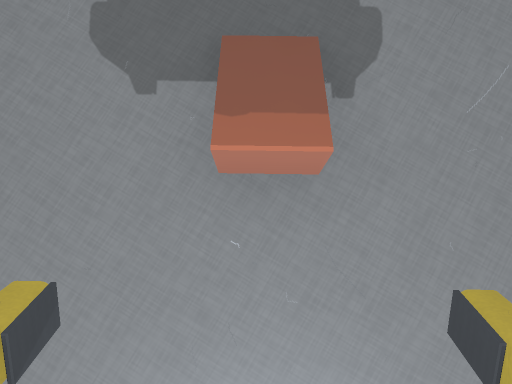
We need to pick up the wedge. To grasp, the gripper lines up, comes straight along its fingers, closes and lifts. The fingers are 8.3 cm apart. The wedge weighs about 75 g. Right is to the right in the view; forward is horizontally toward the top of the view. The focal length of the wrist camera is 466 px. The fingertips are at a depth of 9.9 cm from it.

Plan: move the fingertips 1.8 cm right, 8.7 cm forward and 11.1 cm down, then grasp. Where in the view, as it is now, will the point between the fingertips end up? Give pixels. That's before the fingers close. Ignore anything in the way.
(292, 103)

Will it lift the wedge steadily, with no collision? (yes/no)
yes
